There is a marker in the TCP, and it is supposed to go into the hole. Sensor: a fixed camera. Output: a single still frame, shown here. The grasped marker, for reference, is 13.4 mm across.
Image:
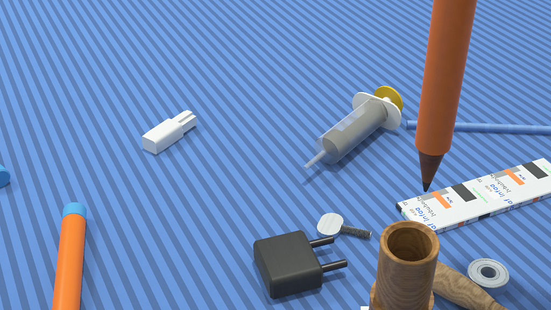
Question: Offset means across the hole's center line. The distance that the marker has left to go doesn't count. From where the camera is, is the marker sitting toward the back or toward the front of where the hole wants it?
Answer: back

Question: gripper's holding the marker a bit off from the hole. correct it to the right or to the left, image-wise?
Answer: to the left

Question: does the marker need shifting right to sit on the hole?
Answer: no

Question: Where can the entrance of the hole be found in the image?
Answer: [409, 241]

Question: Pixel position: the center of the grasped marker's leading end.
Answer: [425, 190]

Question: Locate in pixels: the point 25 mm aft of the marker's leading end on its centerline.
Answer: [432, 143]

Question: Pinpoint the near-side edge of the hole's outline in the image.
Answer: [407, 258]

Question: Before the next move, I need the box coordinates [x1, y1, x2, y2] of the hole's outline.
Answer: [387, 224, 432, 258]

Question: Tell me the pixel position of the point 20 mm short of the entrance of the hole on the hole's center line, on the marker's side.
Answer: [414, 208]

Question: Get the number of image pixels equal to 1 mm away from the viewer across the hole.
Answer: 1.8

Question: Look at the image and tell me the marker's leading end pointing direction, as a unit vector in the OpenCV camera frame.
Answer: [0.04, 0.74, 0.67]

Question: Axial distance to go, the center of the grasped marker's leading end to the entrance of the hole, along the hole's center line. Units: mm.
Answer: 21.7 mm

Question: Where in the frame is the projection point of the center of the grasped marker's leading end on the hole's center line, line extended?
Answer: [415, 205]

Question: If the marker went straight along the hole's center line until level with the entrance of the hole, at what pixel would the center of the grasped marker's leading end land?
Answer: [419, 227]
